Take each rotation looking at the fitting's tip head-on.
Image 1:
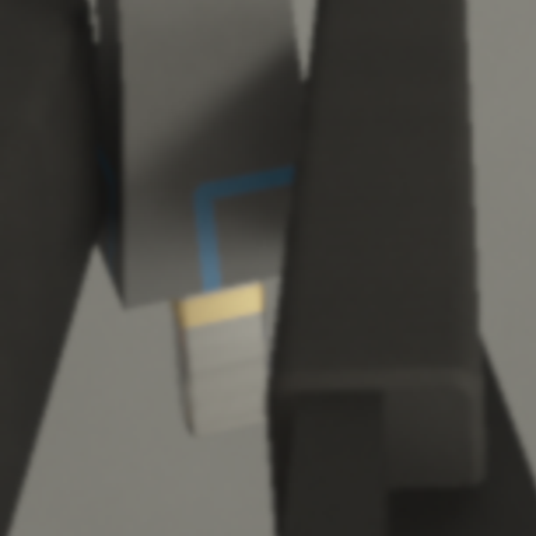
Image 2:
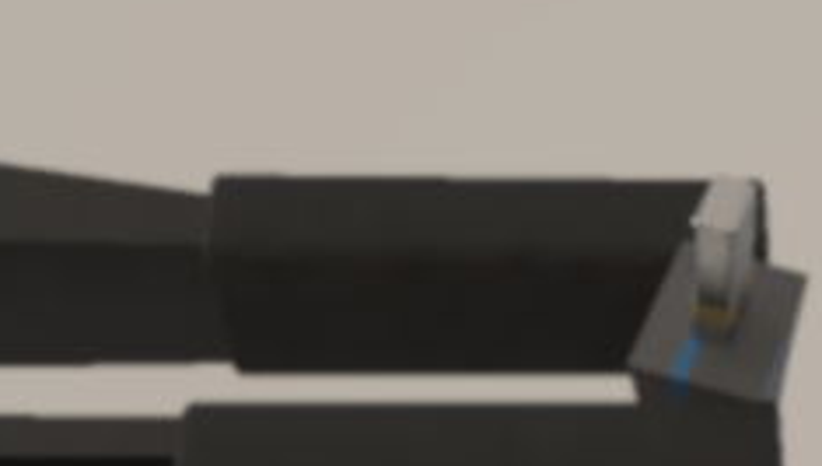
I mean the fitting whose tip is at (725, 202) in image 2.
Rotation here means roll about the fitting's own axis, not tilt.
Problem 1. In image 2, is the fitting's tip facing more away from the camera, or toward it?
toward
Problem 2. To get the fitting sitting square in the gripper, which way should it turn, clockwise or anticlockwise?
anticlockwise
